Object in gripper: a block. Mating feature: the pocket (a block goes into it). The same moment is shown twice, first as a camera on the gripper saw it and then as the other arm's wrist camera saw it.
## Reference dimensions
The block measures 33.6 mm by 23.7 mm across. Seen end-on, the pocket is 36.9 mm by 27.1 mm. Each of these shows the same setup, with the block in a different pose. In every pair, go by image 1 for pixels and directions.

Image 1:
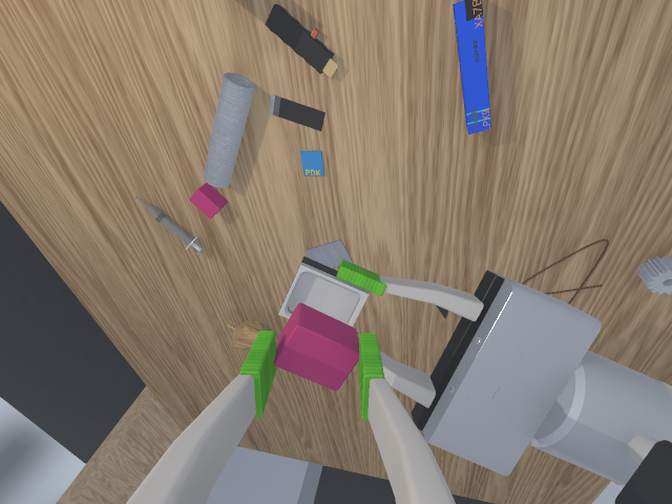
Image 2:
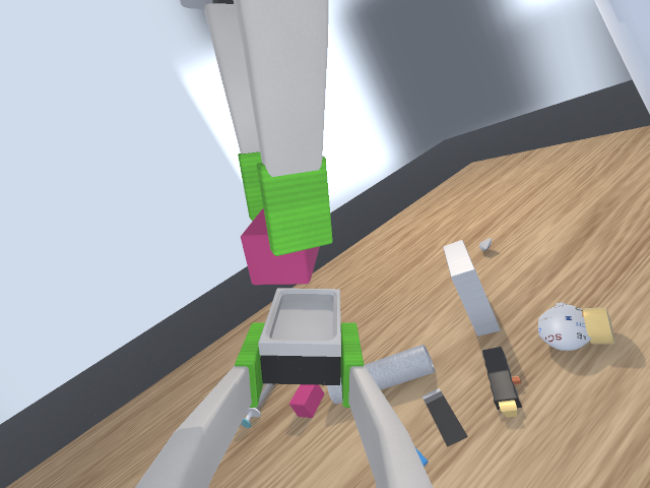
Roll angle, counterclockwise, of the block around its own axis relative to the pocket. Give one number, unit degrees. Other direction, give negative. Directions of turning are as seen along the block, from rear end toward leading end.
-5

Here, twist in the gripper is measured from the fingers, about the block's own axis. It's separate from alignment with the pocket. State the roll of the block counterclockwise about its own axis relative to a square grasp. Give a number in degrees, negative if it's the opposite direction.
-29

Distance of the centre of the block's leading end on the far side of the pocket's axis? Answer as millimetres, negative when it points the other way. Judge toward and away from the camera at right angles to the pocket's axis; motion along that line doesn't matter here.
5.7
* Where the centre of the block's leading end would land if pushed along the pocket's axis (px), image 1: (319, 313)
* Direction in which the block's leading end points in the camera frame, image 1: [-0.06, -0.33, 0.94]

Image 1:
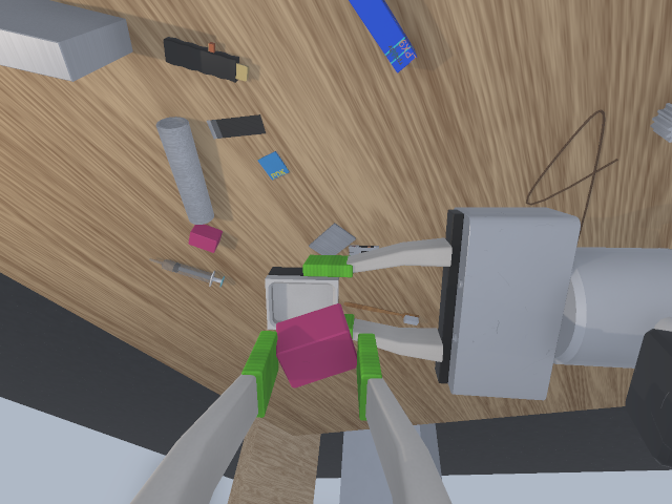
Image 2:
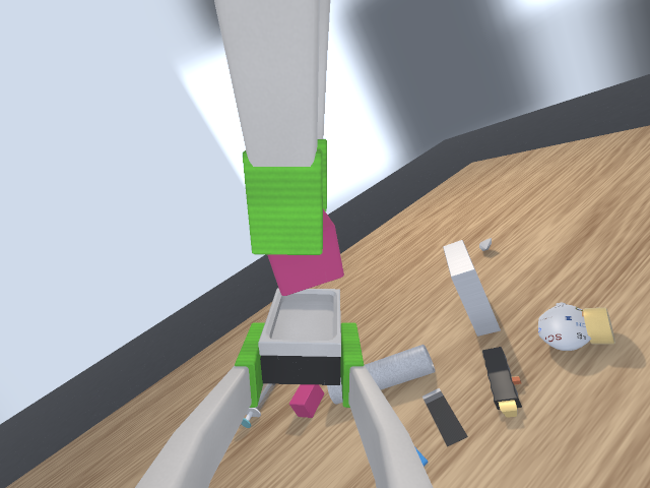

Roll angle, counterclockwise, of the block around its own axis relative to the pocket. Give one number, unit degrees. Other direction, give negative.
17

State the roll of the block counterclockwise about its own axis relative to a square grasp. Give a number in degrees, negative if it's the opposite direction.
16

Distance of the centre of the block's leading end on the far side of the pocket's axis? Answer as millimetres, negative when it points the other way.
-3.6
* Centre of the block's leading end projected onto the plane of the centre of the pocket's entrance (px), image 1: (318, 303)
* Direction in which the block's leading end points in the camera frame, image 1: [-0.17, -0.45, 0.88]

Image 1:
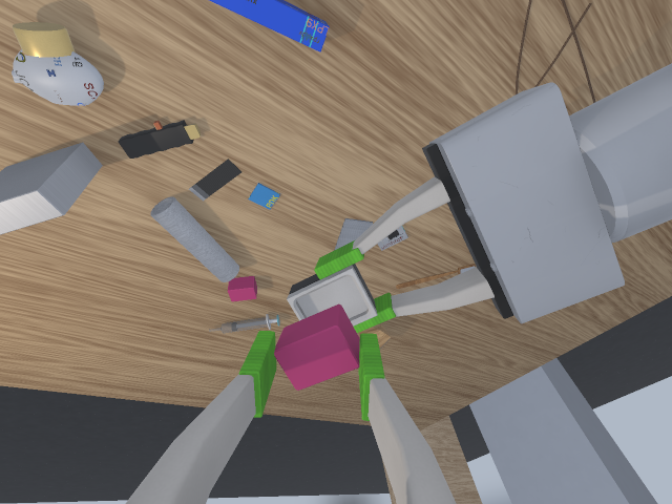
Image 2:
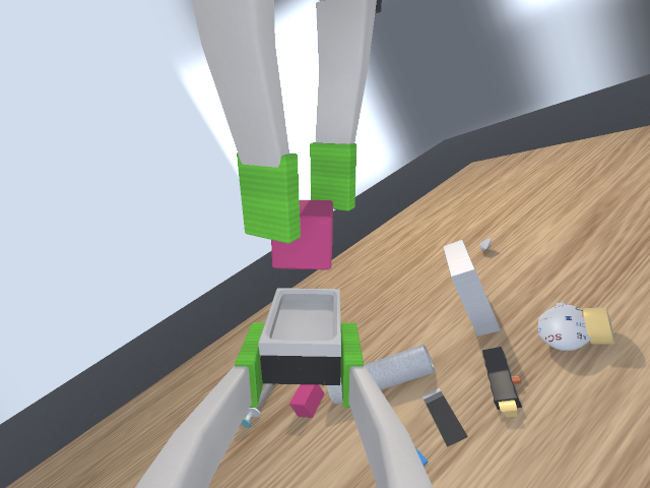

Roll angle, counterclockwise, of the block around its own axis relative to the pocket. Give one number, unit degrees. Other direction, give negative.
0

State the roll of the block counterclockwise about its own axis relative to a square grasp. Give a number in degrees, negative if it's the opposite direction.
28

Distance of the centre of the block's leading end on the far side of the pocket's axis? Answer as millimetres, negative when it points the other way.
2.0
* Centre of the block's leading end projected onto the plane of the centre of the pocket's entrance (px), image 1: (324, 310)
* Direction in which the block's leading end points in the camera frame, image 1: [0.08, -0.30, 0.95]

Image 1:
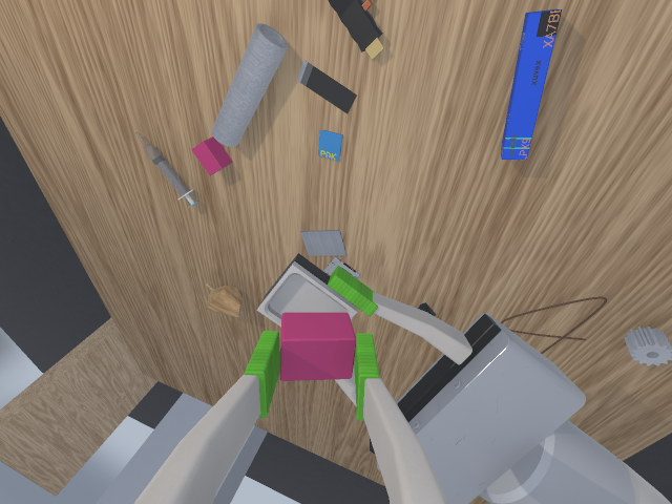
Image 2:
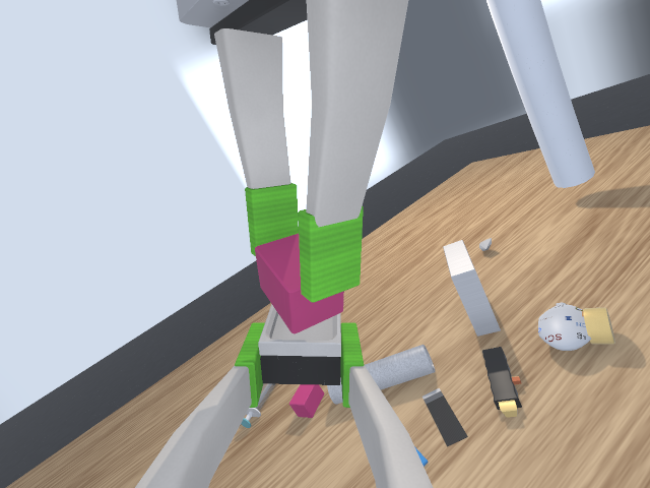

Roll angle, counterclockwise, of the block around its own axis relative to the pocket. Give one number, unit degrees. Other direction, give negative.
33

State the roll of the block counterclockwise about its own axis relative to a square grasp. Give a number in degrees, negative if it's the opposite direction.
-4

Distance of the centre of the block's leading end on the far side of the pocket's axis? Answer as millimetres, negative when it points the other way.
4.1
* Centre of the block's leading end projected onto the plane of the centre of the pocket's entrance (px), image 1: (316, 320)
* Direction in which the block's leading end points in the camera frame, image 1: [-0.13, -0.39, 0.91]

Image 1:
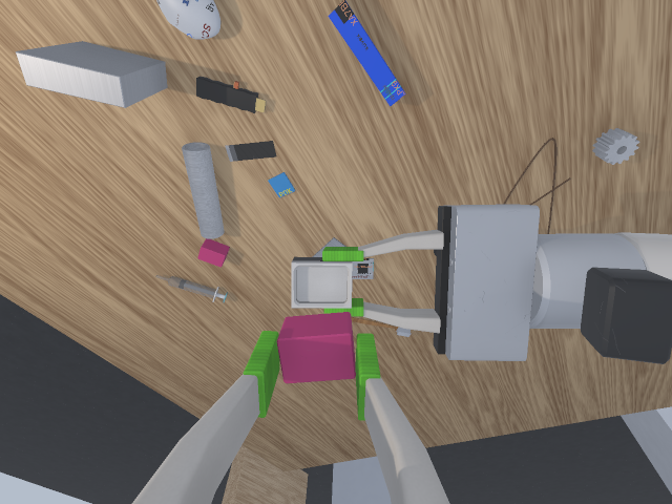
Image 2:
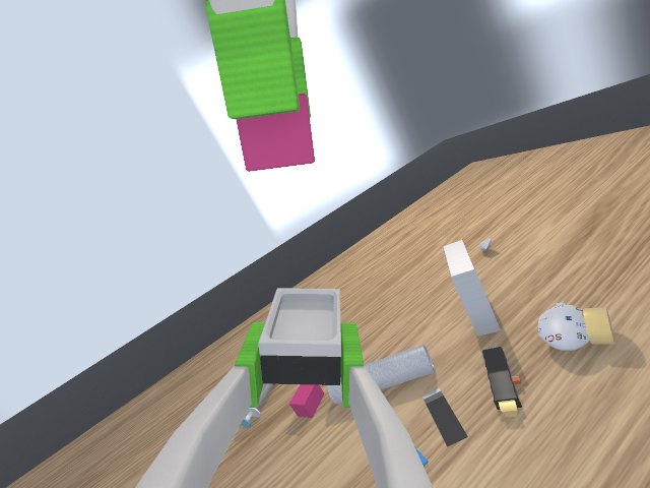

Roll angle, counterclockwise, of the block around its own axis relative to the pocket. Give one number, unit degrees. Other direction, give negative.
7

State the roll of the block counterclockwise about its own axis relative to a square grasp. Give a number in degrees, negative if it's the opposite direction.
7

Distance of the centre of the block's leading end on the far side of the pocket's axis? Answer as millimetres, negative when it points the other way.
6.6
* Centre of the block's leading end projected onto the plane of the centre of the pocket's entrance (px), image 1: (321, 294)
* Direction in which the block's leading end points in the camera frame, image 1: [0.02, -0.29, 0.96]
